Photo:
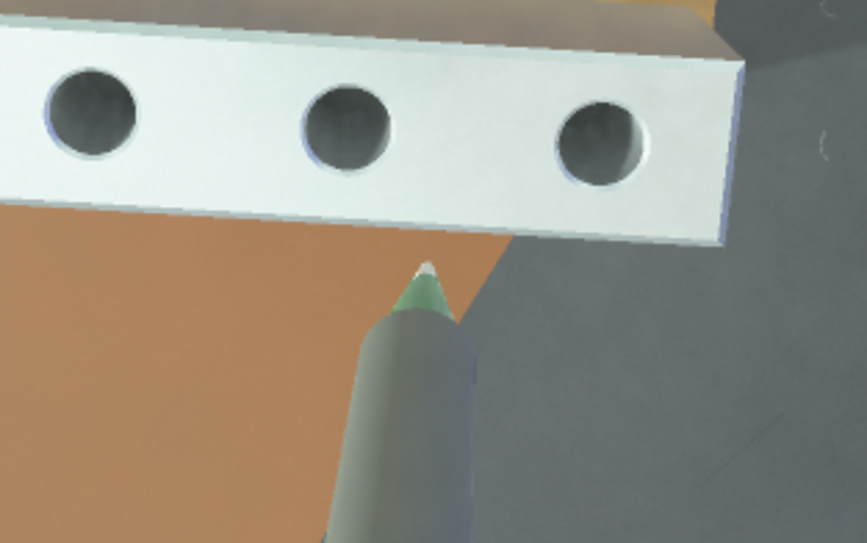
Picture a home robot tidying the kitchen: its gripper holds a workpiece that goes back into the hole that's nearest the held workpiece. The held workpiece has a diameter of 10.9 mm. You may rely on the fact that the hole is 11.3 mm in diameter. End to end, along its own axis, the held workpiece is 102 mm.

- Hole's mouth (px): [348, 130]
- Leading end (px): [427, 266]
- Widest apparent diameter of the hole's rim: 87 px
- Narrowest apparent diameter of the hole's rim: 83 px
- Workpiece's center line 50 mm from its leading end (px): [404, 491]
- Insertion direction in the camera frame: [-0.02, -0.21, 0.98]
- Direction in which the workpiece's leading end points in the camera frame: [0.07, -0.24, 0.97]
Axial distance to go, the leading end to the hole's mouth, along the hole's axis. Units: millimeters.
Hard to tell from nearly end-on: about 35 to 59 mm. A side view would help.
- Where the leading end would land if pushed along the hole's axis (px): [410, 153]
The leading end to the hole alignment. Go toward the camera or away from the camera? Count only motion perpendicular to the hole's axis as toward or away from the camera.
Toward
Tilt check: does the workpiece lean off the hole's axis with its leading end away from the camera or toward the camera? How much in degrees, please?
Toward, 1 deg
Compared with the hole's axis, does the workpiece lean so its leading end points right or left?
Right
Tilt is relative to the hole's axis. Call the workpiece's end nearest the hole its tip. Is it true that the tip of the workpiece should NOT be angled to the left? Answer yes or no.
no
